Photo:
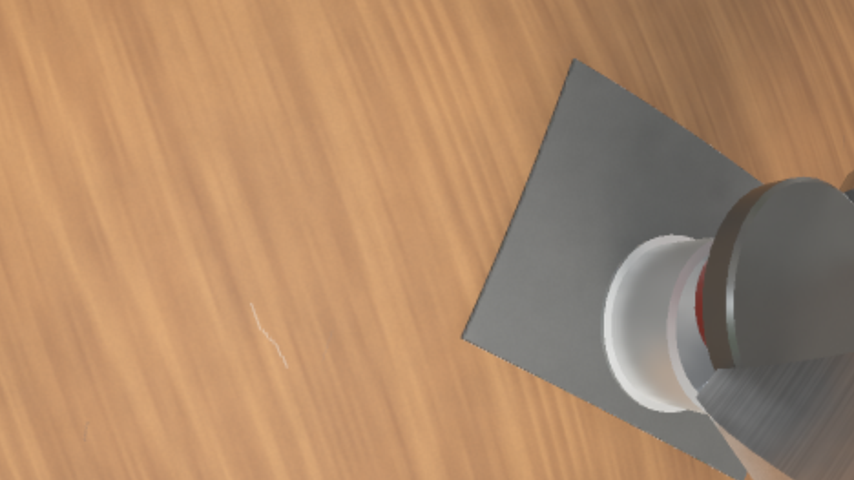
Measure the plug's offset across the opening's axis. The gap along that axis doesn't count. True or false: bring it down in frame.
True
